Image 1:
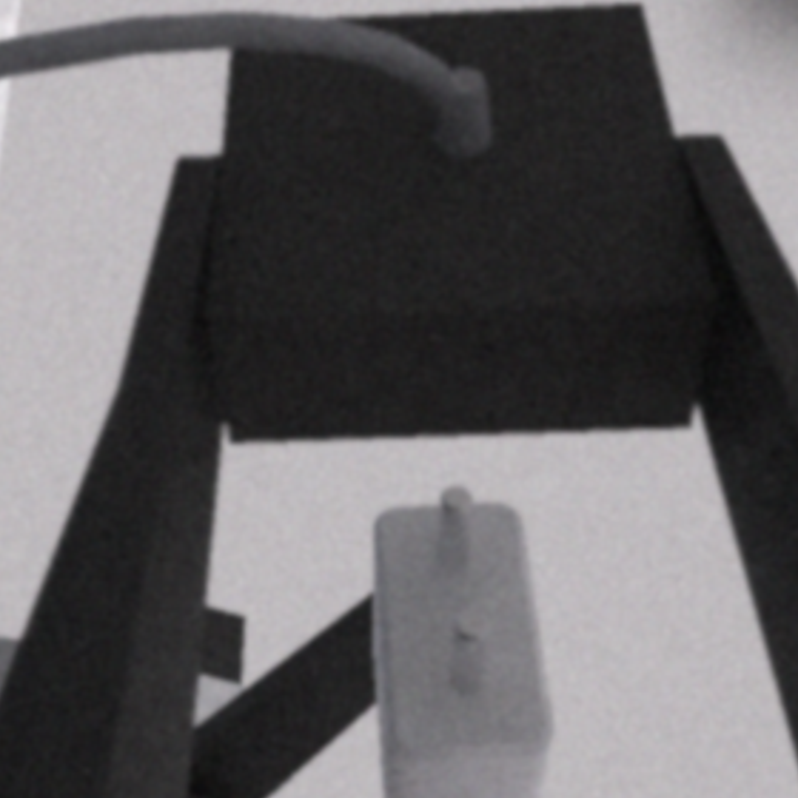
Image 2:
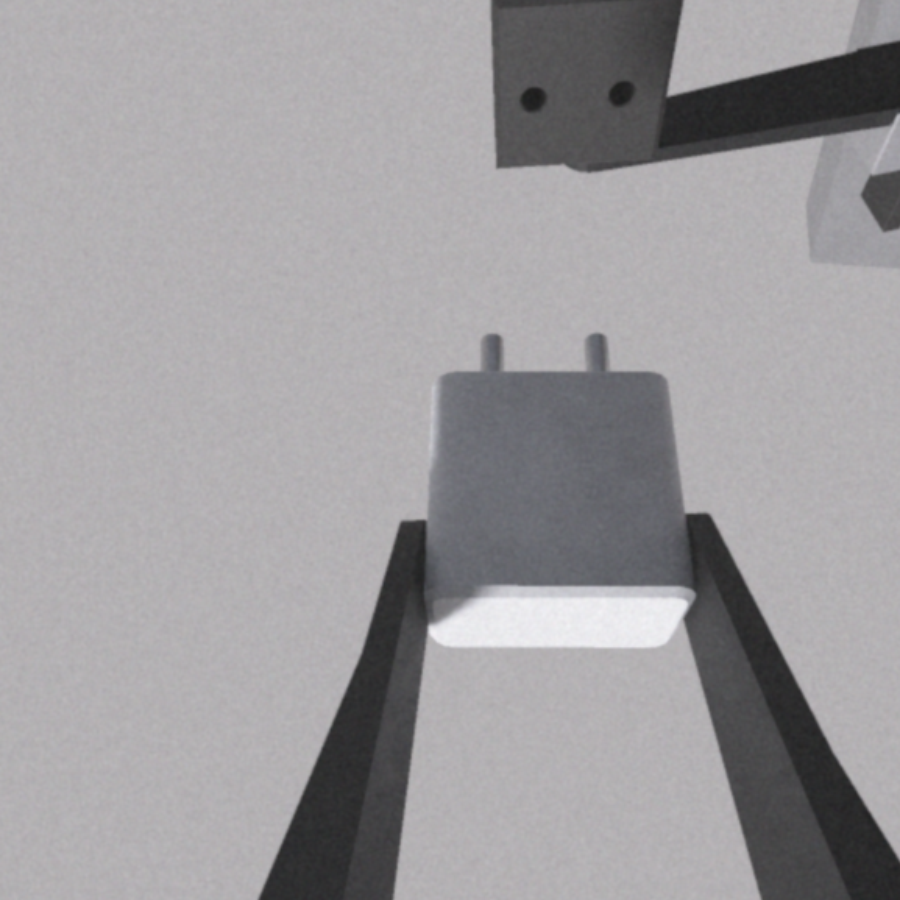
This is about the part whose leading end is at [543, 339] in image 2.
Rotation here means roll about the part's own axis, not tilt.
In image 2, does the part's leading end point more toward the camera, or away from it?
Away
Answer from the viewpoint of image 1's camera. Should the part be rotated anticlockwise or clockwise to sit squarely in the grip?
Clockwise
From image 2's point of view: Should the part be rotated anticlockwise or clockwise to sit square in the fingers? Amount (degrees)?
2.9 degrees anticlockwise
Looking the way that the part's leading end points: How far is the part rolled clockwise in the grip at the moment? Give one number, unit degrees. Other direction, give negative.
2.9
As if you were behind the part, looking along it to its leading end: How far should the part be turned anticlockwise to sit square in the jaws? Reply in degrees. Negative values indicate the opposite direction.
2.9
